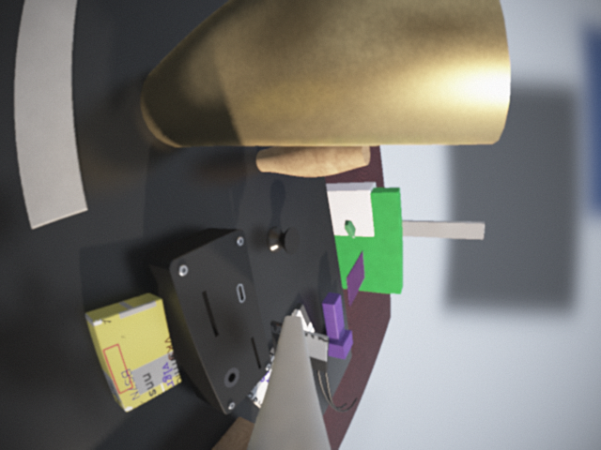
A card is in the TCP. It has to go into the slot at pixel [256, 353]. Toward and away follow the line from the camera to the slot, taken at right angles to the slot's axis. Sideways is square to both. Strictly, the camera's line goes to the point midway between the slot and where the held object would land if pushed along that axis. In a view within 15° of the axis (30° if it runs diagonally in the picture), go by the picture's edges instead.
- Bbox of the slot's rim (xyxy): [250, 336, 261, 369]
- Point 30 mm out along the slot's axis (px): (302, 368)
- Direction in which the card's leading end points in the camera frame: [-0.88, -0.10, 0.47]
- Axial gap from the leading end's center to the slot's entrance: 10.4 mm
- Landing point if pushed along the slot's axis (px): (258, 334)
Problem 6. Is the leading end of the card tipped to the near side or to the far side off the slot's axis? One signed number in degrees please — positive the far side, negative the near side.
-3.3
